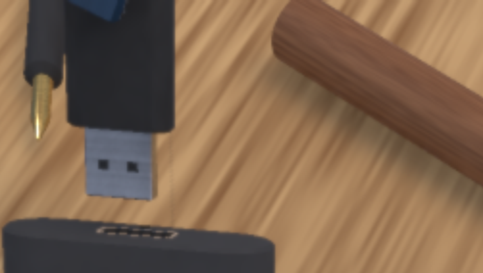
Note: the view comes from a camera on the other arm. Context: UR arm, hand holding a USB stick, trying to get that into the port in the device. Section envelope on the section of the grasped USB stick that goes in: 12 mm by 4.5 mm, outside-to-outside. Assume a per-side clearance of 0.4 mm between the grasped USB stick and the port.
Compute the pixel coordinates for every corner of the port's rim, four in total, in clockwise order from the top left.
[98, 232], [106, 227], [175, 233], [168, 237]
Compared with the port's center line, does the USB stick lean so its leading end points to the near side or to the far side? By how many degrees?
0°
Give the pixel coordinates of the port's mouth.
[137, 232]
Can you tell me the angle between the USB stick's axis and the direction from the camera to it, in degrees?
81
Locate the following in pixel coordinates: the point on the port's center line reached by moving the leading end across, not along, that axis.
[137, 197]
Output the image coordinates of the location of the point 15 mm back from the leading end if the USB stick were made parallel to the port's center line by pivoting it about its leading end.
[120, 110]
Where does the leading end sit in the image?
[121, 196]
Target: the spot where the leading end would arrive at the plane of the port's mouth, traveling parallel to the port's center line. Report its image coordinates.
[122, 231]
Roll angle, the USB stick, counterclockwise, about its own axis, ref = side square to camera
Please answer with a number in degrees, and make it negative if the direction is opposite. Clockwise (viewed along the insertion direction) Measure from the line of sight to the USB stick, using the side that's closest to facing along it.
-15
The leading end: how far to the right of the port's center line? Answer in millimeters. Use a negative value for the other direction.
-2.7
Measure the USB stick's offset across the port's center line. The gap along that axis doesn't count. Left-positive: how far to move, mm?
-2.7 mm
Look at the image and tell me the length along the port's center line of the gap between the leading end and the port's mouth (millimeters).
6.3
